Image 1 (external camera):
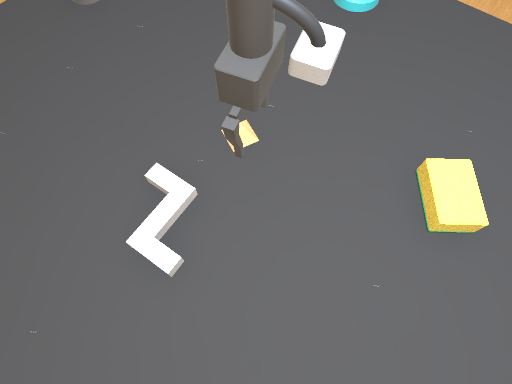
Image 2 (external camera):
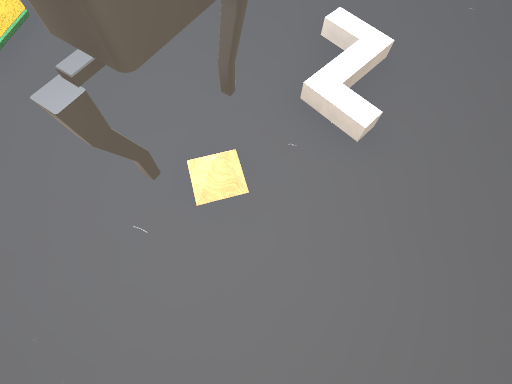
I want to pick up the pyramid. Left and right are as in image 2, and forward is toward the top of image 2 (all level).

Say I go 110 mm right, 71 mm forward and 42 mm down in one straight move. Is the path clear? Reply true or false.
false
